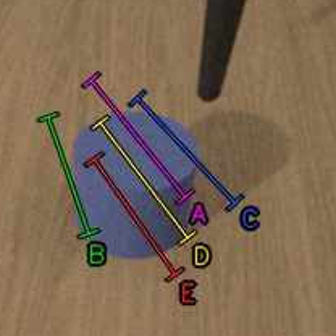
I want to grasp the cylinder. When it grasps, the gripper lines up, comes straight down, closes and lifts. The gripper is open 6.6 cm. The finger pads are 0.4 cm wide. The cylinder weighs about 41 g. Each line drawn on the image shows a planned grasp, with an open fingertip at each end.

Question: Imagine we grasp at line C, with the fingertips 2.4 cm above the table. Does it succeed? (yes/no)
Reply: no
